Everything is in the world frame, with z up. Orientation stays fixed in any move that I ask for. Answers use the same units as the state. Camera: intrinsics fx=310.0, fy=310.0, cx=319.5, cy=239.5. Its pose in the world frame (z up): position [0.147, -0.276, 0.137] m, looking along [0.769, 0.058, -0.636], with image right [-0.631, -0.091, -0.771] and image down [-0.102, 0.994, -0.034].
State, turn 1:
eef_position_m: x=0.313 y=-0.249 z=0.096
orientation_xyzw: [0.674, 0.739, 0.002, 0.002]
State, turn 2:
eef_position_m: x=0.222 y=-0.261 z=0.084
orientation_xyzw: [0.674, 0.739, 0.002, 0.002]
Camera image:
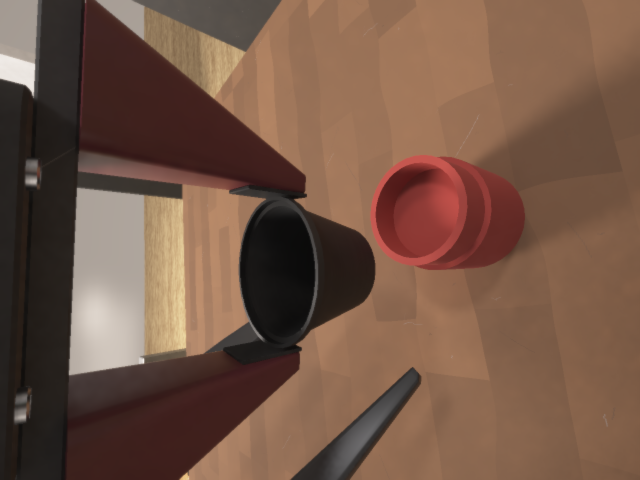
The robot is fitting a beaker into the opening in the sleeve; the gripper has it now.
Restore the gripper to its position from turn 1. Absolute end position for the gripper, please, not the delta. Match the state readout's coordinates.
x=0.313 y=-0.249 z=0.096
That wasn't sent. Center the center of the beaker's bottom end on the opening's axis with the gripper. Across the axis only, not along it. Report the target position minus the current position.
x=-0.010 y=-0.022 z=0.000
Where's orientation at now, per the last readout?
[0.674, 0.739, 0.002, 0.002]
